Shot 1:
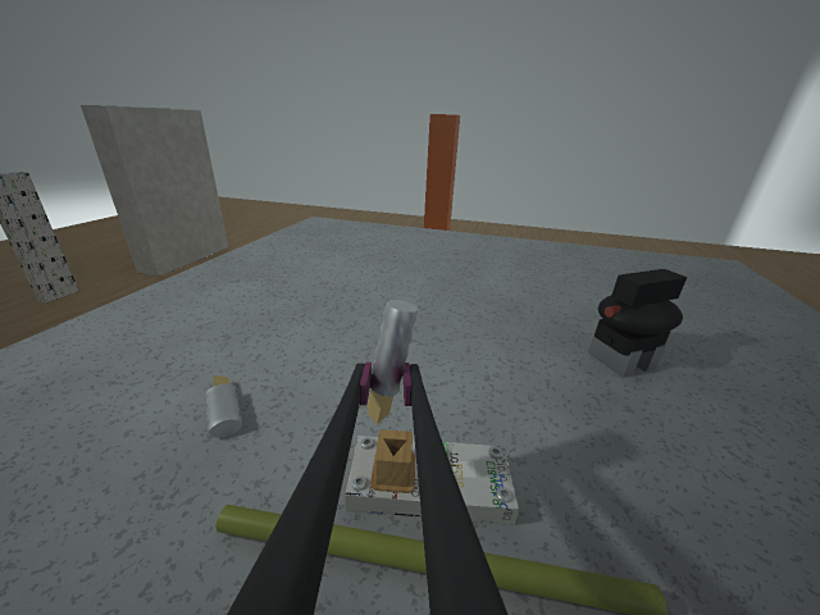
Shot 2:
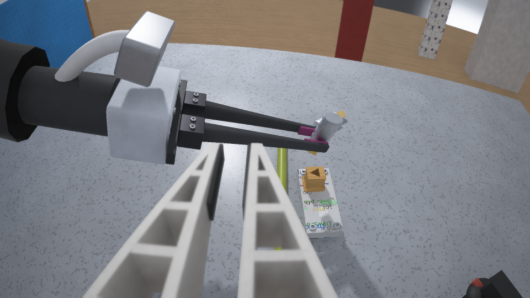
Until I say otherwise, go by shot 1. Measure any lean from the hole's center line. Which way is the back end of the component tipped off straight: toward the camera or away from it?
The back end is tipped away from the camera.
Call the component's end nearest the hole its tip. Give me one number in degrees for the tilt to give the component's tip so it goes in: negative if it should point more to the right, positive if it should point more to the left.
-11°
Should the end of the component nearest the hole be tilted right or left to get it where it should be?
right
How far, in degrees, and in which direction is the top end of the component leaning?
11° to the right
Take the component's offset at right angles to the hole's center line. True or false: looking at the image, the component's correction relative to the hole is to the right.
True
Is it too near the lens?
Yes
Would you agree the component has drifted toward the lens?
Yes
